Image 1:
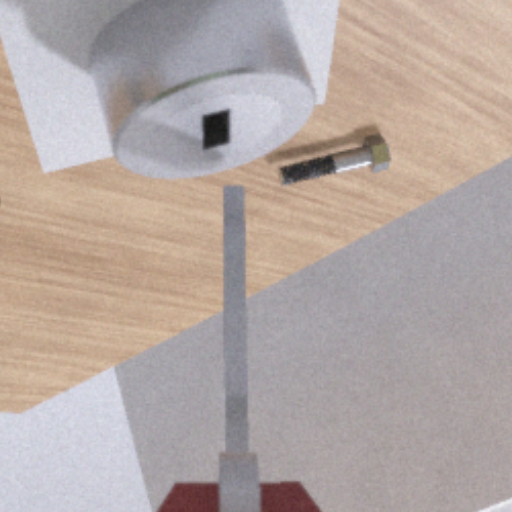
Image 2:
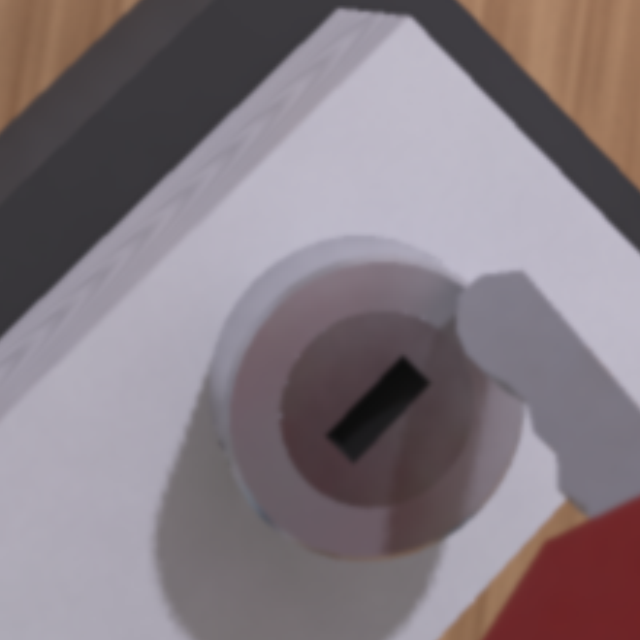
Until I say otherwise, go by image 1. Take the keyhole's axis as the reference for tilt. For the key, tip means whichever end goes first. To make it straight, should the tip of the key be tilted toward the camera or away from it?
The tip should be tilted 8° toward the camera.

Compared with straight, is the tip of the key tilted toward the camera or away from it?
The tip is tilted 8° away from the camera.

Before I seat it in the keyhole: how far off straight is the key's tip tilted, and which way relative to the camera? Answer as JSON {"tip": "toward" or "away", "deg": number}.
{"tip": "away", "deg": 8}

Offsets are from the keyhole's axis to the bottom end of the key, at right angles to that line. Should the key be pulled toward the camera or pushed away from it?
pulled

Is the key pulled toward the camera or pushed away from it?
pushed

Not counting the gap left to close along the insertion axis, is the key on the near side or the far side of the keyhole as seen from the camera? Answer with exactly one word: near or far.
far

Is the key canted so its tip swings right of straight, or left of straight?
Right

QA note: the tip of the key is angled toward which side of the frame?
Right

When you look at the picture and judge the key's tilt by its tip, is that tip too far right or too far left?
The tip is too far right.
